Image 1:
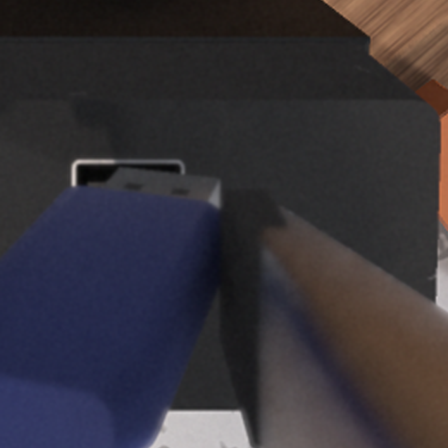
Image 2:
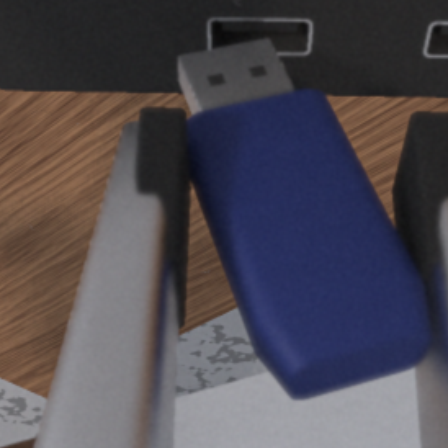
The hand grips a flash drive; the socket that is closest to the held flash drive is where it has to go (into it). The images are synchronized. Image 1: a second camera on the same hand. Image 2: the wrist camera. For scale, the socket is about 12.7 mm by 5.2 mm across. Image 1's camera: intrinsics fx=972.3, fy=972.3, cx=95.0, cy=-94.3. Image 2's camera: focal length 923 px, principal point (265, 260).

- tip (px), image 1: (168, 190)
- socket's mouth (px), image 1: (128, 183)
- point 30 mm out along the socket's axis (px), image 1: (139, 307)
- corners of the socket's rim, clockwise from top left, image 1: (75, 162), (181, 162), (181, 204), (75, 204)
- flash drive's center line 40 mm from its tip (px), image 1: (46, 376)
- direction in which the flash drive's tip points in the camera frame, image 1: [0.31, -0.08, 0.95]
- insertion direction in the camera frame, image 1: [0.00, -0.08, 1.00]
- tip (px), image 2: (223, 59)
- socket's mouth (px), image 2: (259, 36)
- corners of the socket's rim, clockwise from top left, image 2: (210, 19), (310, 21), (307, 53), (210, 51)
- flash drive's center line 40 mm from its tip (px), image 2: (336, 313)
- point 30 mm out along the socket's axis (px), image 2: (261, 218)
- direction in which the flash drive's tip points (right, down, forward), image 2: [-0.31, -0.77, 0.55]
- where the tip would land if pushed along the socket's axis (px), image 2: (224, 39)
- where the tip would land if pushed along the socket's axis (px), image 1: (166, 178)

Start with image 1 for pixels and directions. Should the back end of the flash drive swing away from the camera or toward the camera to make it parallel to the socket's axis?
away

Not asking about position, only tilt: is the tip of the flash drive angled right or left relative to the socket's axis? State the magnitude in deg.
right, 18°

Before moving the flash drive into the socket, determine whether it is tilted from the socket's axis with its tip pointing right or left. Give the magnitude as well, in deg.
right, 18°

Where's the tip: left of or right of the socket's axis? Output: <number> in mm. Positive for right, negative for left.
4.6

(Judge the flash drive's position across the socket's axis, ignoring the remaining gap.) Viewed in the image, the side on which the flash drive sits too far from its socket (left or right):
Right

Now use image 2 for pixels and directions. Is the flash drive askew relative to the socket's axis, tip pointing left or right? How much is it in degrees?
left, 18°

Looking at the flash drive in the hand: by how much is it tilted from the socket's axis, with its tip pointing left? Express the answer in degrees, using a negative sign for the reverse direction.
18

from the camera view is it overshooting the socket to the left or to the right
to the left

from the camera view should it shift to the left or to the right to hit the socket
to the right
